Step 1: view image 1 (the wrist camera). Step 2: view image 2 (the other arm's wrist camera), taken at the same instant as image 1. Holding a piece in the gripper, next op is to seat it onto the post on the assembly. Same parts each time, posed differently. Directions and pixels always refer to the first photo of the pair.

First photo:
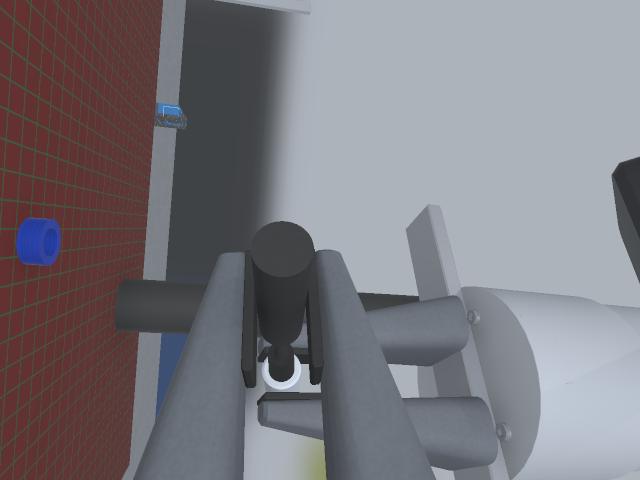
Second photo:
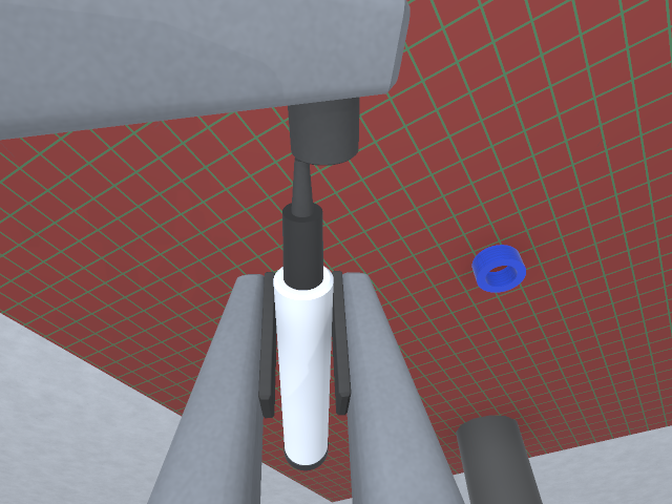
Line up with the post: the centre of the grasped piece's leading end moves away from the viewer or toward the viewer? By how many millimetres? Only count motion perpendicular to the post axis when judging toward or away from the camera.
Toward, 3.3 mm

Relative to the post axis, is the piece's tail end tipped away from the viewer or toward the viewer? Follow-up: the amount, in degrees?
Toward, 2 degrees

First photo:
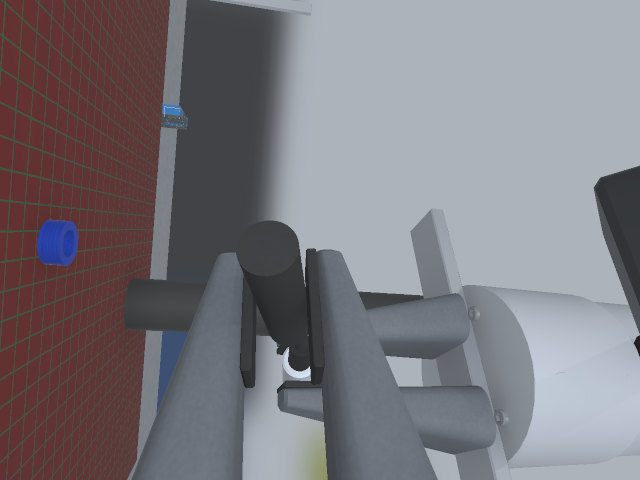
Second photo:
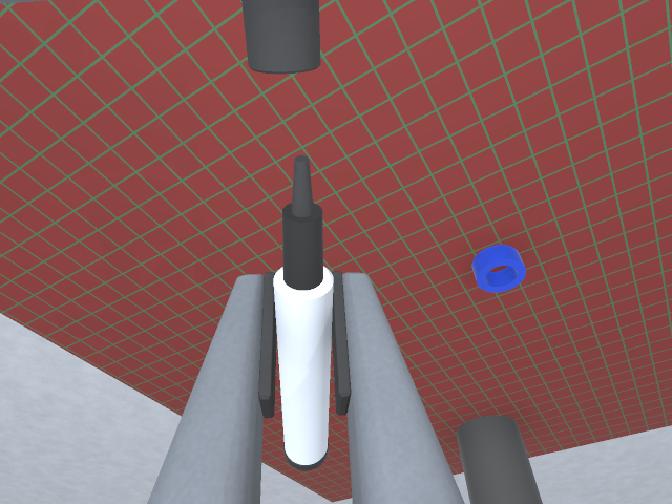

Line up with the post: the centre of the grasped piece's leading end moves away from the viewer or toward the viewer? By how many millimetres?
Away, 2.3 mm

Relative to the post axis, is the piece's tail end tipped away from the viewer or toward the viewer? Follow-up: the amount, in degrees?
Toward, 2 degrees

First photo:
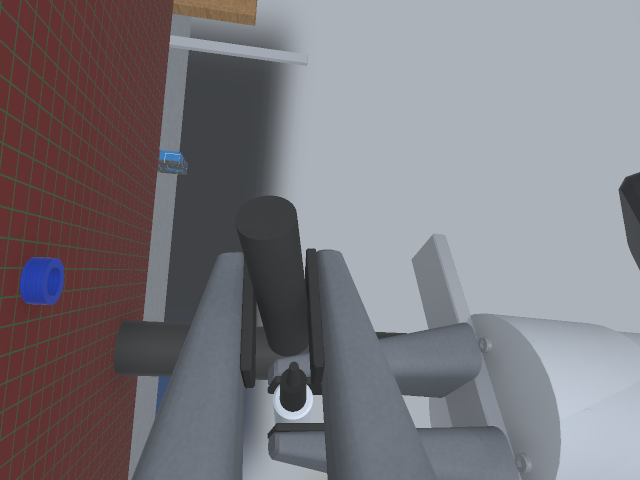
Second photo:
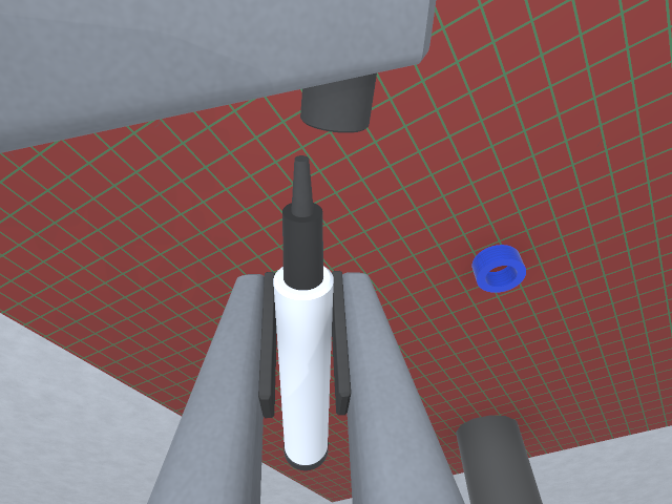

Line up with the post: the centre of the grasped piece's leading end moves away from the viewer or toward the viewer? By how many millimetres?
Toward, 4.5 mm

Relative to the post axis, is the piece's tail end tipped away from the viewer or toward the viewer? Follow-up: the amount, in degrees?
Away, 5 degrees

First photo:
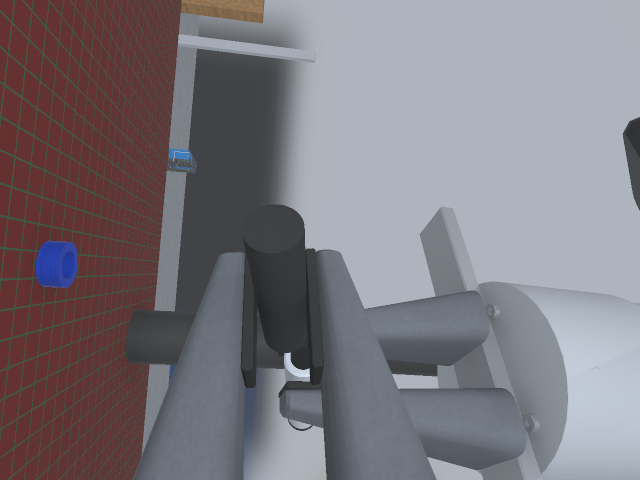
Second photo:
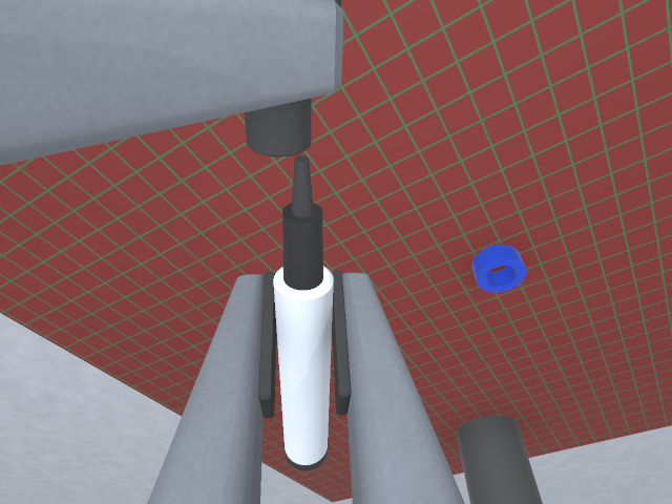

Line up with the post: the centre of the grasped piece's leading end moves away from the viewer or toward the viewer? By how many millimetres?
Away, 3.4 mm

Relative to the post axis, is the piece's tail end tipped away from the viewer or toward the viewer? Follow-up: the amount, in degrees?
0 degrees
